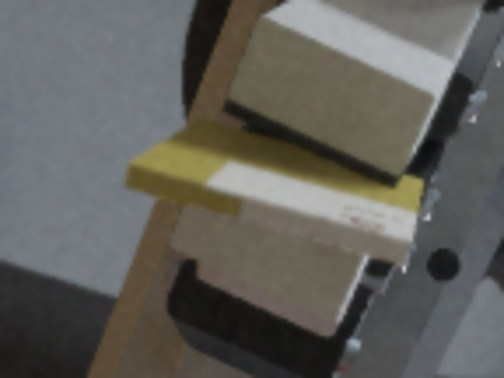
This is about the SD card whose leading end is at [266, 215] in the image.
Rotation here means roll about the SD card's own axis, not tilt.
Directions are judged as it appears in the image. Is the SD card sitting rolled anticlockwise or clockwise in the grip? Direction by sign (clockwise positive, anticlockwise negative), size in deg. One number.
-9
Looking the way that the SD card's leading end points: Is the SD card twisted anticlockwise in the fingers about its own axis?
No
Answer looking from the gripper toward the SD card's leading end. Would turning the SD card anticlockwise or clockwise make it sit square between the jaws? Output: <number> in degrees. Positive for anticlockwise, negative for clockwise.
+9
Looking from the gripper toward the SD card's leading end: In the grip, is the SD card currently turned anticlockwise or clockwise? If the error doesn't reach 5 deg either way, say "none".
Clockwise
